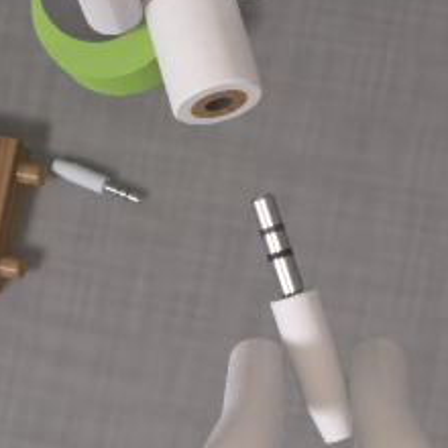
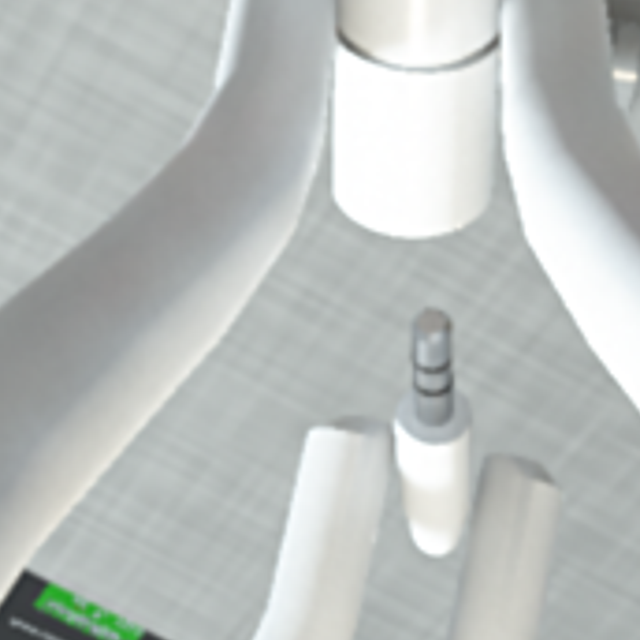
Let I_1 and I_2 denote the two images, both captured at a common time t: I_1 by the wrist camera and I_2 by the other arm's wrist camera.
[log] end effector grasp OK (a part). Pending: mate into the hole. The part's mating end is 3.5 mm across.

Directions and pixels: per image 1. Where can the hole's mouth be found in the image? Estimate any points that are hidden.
[219, 104]
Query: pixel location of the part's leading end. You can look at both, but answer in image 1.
[260, 196]
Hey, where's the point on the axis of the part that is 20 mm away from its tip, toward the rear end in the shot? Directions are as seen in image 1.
[307, 336]
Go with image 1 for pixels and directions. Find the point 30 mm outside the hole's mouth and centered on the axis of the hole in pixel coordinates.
[280, 311]
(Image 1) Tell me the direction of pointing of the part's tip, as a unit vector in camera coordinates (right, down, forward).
[-0.31, -0.94, -0.14]
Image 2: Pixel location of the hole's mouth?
[413, 191]
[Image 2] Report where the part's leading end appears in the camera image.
[431, 322]
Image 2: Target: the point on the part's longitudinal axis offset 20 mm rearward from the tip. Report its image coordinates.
[435, 449]
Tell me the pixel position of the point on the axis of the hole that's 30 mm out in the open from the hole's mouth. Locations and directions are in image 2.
[404, 474]
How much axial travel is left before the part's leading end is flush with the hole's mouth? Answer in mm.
13.8 mm
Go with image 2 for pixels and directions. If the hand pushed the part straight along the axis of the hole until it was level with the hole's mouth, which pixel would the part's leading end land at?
[436, 186]
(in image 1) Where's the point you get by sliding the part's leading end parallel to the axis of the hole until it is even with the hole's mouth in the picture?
[233, 103]
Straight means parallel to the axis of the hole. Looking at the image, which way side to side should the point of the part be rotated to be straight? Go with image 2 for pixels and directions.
Right
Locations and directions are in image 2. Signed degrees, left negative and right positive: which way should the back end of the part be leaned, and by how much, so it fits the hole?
-2°
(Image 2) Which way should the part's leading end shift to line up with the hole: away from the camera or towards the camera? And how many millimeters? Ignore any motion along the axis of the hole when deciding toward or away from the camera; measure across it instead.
0.9 mm towards
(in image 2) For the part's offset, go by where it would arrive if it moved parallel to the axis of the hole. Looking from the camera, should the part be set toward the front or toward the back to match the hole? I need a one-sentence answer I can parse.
It should be set toward the front.
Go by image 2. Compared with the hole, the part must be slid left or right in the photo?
Left
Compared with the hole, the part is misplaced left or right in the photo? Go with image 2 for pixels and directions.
Right
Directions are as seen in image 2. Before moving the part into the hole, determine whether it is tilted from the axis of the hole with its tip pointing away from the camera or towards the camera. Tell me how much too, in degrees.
17° towards
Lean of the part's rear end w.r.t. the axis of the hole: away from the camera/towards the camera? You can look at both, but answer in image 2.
Away
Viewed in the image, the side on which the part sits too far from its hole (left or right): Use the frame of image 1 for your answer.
Right
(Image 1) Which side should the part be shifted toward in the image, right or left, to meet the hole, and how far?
Left, 1.8 mm
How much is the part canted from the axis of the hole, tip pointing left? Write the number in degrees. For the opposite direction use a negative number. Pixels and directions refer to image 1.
+2
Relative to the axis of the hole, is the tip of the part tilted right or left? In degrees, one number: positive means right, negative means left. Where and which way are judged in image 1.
-2
